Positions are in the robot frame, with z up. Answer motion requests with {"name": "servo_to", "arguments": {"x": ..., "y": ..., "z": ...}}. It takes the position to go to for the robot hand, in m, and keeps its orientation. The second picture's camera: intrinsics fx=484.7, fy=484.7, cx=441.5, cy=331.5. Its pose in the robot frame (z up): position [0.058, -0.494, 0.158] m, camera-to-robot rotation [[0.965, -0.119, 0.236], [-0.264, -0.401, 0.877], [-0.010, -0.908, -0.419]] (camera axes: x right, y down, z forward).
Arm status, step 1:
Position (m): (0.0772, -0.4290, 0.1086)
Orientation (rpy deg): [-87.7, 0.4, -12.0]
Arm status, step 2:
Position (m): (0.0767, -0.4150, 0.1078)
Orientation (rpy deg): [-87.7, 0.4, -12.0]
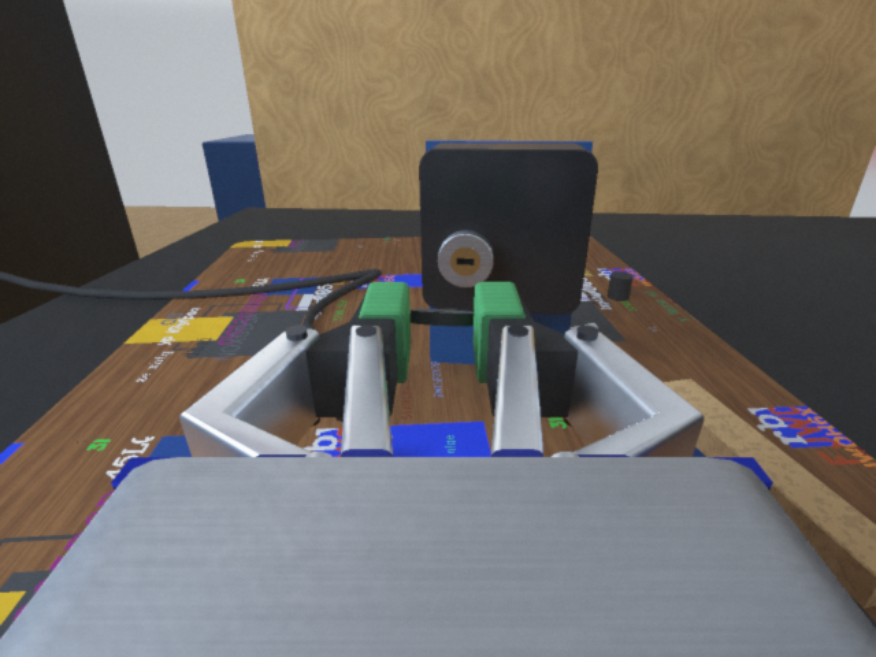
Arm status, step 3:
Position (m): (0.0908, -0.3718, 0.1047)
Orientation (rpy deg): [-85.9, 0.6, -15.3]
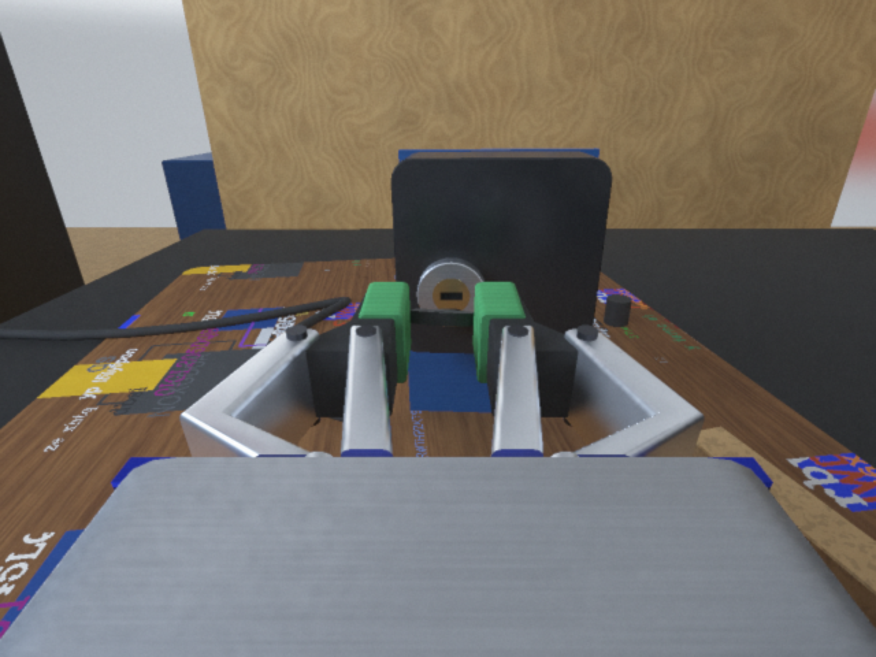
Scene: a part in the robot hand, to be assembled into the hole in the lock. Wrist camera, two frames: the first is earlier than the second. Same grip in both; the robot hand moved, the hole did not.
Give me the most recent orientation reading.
[-85.9, 0.6, -15.3]
